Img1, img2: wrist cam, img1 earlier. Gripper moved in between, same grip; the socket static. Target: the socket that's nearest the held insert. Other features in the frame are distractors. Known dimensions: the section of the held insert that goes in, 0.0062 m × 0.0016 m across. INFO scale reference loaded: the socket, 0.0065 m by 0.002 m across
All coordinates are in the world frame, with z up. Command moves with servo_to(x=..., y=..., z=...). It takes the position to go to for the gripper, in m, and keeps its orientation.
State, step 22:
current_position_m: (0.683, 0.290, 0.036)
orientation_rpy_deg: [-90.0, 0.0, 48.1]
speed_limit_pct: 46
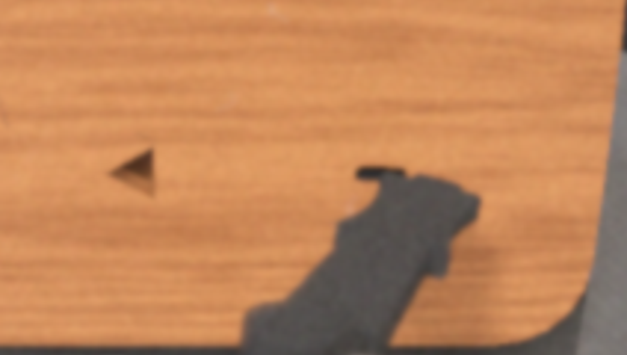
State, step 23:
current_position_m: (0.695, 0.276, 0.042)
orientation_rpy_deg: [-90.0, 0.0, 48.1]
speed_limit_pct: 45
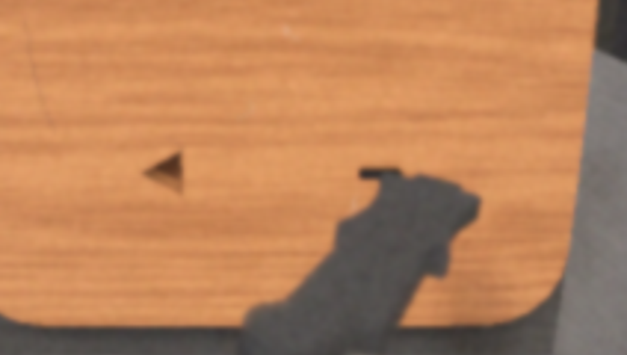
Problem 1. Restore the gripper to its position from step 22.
servo_to(x=0.683, y=0.290, z=0.036)
